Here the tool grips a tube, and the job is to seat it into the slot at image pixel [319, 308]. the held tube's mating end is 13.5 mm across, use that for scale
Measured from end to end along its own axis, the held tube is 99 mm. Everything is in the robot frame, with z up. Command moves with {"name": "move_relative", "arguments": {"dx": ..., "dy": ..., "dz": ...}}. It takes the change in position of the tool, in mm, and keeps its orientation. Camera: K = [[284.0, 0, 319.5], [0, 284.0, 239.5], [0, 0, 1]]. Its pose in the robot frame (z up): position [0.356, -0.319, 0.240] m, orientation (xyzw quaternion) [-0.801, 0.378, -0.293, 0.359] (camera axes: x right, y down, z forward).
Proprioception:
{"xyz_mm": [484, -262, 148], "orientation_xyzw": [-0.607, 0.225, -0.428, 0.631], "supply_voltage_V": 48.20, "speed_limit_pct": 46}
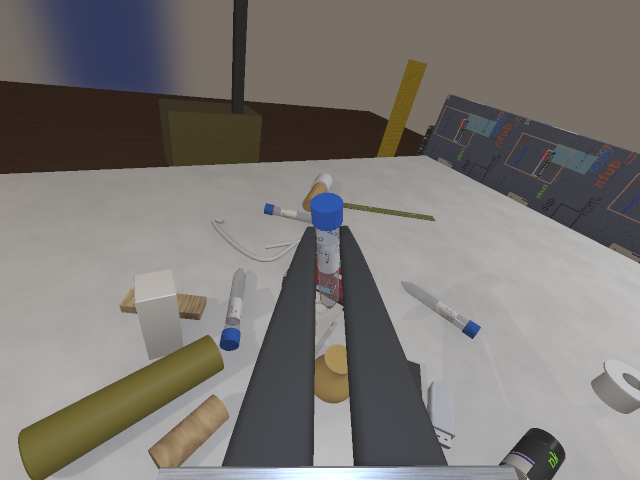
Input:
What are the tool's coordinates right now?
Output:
[484, -262, 148]

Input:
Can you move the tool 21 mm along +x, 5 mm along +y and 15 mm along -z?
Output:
{"name": "move_relative", "arguments": {"dx": 21, "dy": 5, "dz": -15}}

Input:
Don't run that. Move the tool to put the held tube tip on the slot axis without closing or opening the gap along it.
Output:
{"name": "move_relative", "arguments": {"dx": 23, "dy": 16, "dz": 0}}
